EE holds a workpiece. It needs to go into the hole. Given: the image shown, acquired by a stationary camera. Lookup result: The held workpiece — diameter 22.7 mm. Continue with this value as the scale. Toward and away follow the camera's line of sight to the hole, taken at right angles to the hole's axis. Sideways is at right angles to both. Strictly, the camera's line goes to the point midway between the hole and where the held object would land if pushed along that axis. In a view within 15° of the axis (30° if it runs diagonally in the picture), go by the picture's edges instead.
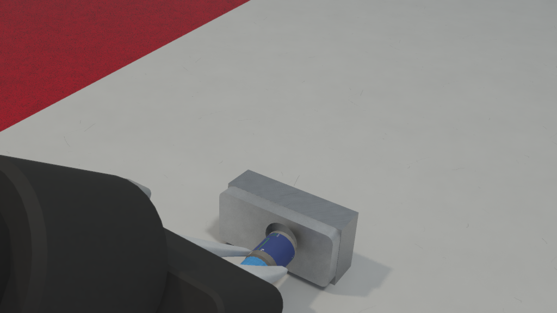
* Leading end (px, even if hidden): (283, 243)
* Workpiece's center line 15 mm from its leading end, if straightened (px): (271, 255)
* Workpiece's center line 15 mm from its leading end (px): (272, 255)
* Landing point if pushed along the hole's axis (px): (287, 240)
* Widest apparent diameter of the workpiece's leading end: 28 px
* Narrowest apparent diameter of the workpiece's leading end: 19 px

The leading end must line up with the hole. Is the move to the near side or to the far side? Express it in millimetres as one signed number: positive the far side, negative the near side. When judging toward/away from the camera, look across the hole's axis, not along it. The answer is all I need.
4

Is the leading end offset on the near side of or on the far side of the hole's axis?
Near side
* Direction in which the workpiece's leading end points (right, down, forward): [0.51, -0.40, 0.76]

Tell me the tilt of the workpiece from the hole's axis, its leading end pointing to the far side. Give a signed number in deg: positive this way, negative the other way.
1
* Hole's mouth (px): (281, 239)

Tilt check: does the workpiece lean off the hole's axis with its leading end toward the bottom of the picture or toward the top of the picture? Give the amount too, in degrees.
2° up
